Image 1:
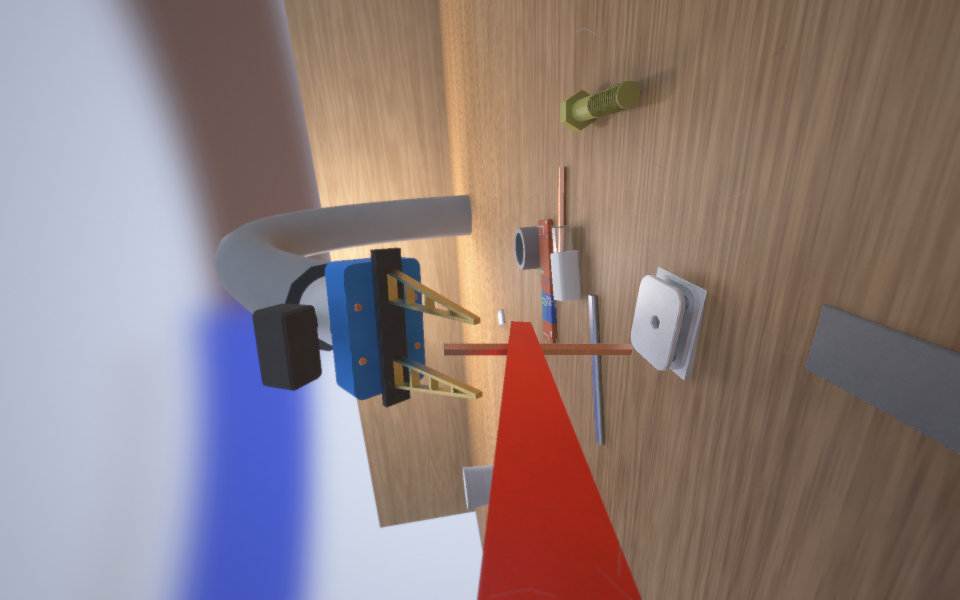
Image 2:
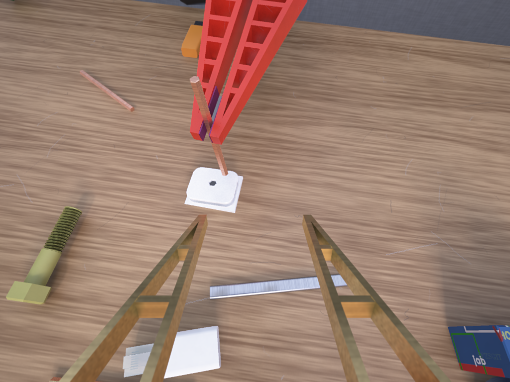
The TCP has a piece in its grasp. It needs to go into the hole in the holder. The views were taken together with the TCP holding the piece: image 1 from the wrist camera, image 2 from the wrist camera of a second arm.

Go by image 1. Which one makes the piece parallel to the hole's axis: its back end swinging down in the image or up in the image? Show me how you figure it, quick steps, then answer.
Tip at [629, 349]
50 mm back along its center line: [496, 349]
If it were straight, that would be at [495, 356]
The difference has a component of 7.4 px up in the image
At about 2.93 px/mm, that's 7.4 / 2.93 = 2.5 mm
Its back end leans asin(2.5 / 50) = 3° that way, so its tip points down in the image
So: Down
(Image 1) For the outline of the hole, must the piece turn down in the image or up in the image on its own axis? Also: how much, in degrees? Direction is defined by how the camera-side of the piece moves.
Unclear from this view: probably between 27 deg up and 5 deg down. A closer look or another angle would help.
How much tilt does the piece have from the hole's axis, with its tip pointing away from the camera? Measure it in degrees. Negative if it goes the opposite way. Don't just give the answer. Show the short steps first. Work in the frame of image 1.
Tip at [629, 349]
50 mm back along its center line: [496, 349]
If it were straight, that would be at [495, 356]
The difference has a component of 0.7 px towards the camera
At about 0.57 px/mm, that's 0.7 / 0.57 = 1.2 mm
Its back end leans asin(1.2 / 50) = 1° that way, so its tip points away from the camera
So: +1
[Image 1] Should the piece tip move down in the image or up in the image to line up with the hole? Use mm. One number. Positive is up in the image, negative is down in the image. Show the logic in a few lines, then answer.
Tip at [629, 349], hole at [654, 322]
Gap along the axis ≈ 9.5 mm
Pushed straight in, it lands at [653, 347]
Its miss has a component of 25.4 px down in the image
Scale that way ≈ 2.74 px/mm
Offset = 25.4 / 2.74 = 9.3 mm
So: +9.3
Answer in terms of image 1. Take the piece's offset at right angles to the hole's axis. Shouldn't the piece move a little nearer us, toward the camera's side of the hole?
Yes
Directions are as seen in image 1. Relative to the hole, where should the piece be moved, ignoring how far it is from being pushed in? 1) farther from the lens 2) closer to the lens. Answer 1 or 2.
2
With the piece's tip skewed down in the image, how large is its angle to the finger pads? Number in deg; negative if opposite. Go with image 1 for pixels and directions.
+4
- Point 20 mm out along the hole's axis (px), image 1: [603, 324]
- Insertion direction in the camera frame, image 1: [0.99, -0.03, 0.16]
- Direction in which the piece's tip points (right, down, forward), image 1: [0.98, 0.02, 0.18]
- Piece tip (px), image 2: [225, 173]
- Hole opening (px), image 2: [212, 182]
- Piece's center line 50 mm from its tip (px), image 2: [205, 113]
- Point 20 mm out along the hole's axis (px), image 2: [206, 164]
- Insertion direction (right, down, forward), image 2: [0.03, 0.50, 0.87]
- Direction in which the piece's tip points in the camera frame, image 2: [0.08, 0.50, 0.86]
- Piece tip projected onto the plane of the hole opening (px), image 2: [226, 181]
